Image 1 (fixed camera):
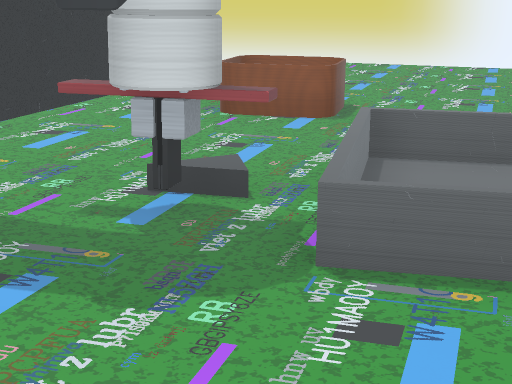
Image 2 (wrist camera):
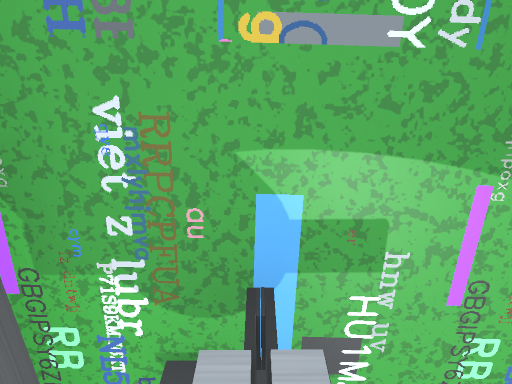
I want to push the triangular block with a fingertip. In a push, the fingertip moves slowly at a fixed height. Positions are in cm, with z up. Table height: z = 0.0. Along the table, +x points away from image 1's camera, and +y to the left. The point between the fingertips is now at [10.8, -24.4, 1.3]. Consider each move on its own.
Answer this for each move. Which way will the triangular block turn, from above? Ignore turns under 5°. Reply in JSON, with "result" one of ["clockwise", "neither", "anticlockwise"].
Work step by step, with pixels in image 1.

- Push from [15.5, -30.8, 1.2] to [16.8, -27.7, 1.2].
Center of mass: [211, 175]
Path: [276, 170] to [228, 165]
Looking along the push, its line passes 1.7 cm right of the center of mass.
Pushing on the right turns it counterclockwise.
Answer: {"result": "anticlockwise"}

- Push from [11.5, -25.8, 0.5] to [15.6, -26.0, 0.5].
Center of mass: [211, 175]
Path: [192, 195] to [199, 179]
Looking along the push, its line passes 0.7 cm left of the center of mass.
Pushing on the left turns it clockwise.
Answer: {"result": "clockwise"}

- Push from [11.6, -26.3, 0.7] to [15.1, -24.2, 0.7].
Center of mass: [211, 175]
Path: [200, 191] to [170, 177]
Looking along the push, its line passes 2.3 cm left of the center of mass.
Pushing on the left turns it clockwise.
Answer: {"result": "clockwise"}

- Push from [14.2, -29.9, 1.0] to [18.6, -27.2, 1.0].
Center of mass: [211, 175]
Path: [262, 177] to [221, 162]
Looking along the push, its line passes 2.1 cm right of the center of mass.
Pushing on the right turns it counterclockwise.
Answer: {"result": "anticlockwise"}

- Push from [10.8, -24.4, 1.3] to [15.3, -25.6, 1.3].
Center of mass: [211, 175]
Path: [167, 185] to [194, 168]
Looking along the push, its line passes 1.0 cm left of the center of mass.
Pushing on the left turns it clockwise.
Answer: {"result": "clockwise"}
